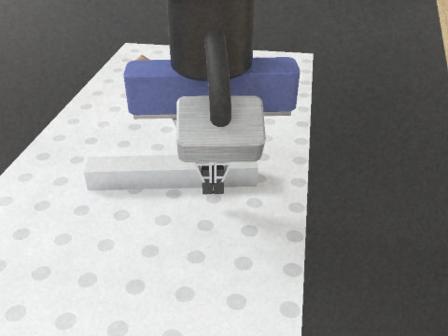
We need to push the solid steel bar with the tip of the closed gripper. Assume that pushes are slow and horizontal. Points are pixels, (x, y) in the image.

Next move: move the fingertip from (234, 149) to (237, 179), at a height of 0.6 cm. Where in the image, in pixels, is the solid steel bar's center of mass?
(172, 171)

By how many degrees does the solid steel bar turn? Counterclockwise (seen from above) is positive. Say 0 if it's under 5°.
-16
